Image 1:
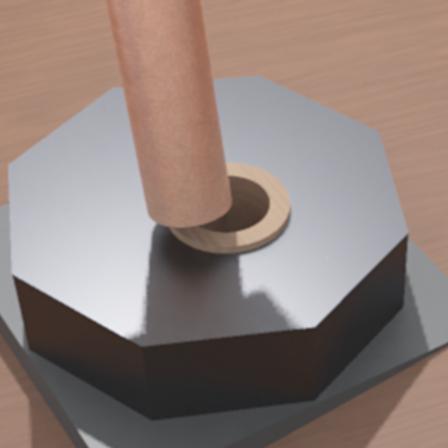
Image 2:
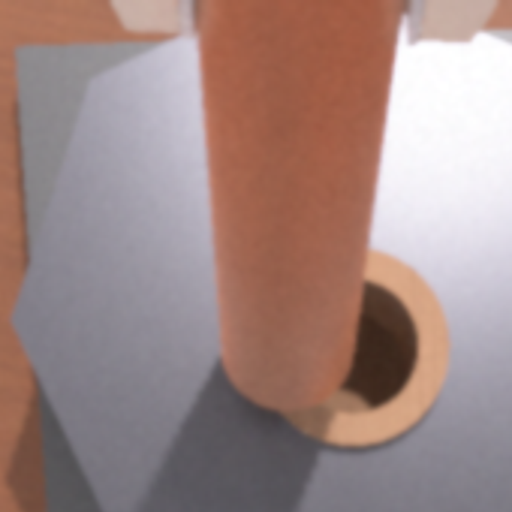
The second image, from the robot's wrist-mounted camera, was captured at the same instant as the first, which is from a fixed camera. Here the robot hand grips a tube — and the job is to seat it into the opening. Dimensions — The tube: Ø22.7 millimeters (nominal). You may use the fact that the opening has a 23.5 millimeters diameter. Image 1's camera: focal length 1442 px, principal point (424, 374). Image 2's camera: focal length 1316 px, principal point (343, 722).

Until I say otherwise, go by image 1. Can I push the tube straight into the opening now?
Not yet. Tilt the tube's rear end 4.5° right and 13.3° to the near side, pivoting on its tip. Move the tube 10.2 mm right and 5.9 mm to the far side. Then slide it straight in.
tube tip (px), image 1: (189, 205)
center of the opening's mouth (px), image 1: (227, 203)
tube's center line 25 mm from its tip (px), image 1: (174, 121)
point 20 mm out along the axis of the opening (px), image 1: (223, 147)
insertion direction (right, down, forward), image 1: [-0.06, 0.66, 0.75]
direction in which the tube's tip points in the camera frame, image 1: [0.06, 0.81, 0.59]
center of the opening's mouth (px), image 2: (353, 346)
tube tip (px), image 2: (287, 348)
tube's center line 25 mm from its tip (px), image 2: (289, 277)
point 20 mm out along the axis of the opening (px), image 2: (359, 322)
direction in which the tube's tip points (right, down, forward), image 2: [-0.06, 0.15, 0.99]
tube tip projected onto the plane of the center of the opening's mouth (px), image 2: (287, 354)
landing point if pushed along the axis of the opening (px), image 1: (191, 220)

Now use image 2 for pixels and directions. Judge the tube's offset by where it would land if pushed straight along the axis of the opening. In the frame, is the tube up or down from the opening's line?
It's down from the line in the frame.

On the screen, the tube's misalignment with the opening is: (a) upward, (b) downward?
(b) downward
